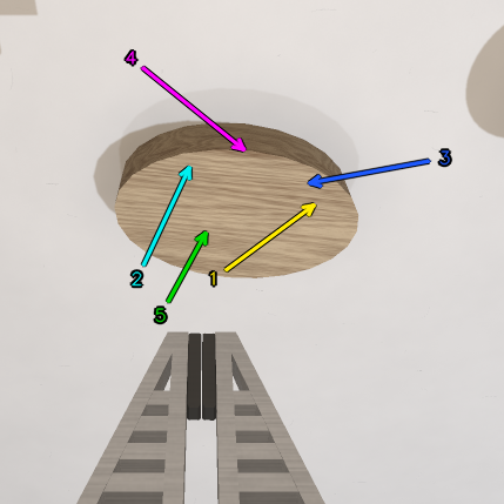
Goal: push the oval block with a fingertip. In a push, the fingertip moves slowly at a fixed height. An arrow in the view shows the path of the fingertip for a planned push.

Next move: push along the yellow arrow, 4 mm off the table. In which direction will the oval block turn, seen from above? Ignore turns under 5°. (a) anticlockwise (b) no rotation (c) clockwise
a
